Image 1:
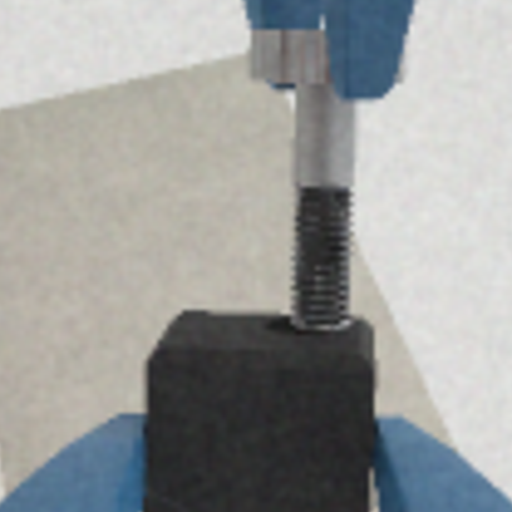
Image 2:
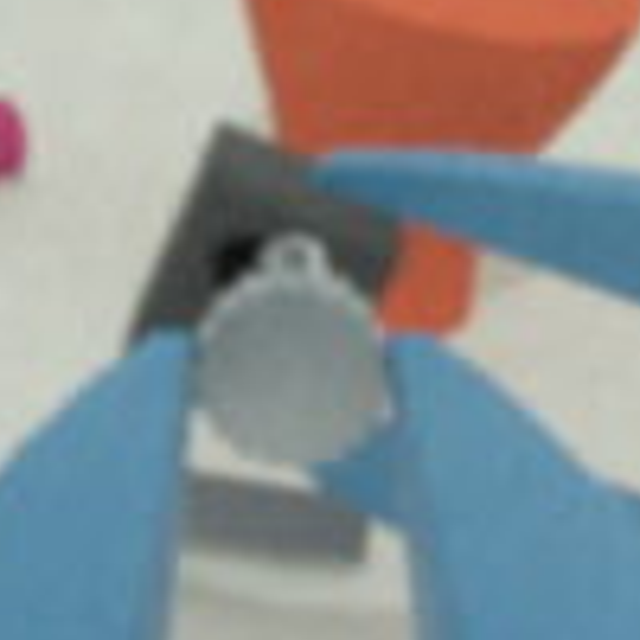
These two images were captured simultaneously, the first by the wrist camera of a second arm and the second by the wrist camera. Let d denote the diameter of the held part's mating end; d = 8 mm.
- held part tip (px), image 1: (320, 324)
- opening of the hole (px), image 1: (297, 325)
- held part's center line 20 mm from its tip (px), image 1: (324, 167)
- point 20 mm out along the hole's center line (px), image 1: (301, 174)
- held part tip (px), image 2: (294, 267)
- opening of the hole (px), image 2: (246, 272)
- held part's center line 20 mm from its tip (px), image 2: (292, 323)
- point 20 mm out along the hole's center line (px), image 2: (242, 327)
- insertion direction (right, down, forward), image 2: [-0.05, -0.29, 0.96]
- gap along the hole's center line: 1.4 mm
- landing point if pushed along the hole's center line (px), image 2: (293, 264)
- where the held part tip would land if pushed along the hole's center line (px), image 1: (319, 334)

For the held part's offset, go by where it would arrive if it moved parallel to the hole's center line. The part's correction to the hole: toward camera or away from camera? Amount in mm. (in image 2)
Away from camera, 1.1 mm.

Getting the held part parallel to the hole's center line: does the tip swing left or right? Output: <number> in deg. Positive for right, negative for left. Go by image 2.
-1

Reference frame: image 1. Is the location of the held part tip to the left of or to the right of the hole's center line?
right

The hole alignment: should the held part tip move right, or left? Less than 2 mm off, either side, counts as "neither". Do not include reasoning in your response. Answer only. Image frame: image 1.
left
